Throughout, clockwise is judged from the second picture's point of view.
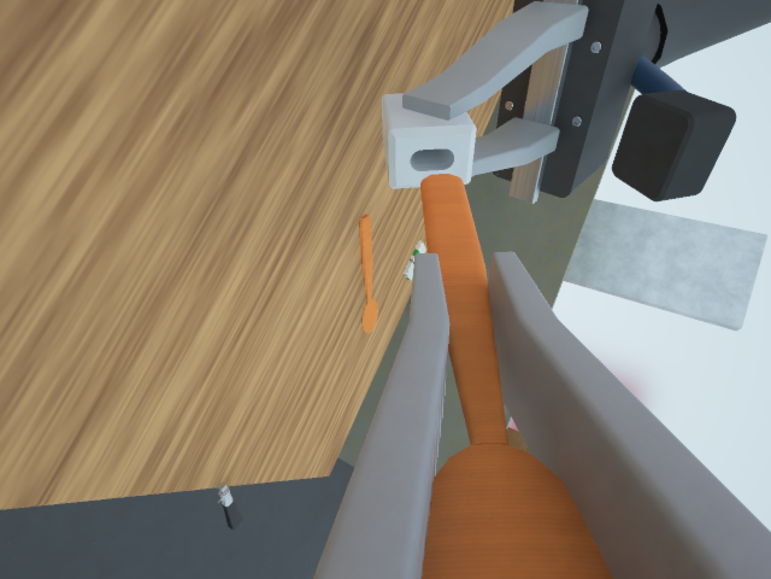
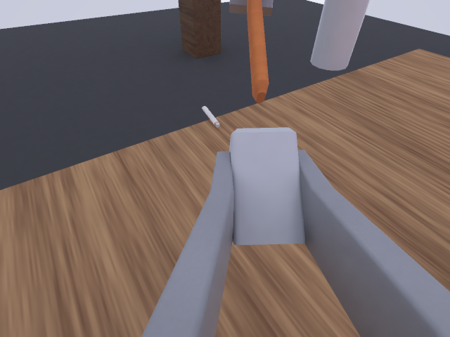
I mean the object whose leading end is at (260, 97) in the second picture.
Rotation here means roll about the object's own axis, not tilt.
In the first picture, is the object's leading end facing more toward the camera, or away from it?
away
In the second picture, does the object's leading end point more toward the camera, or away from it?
toward
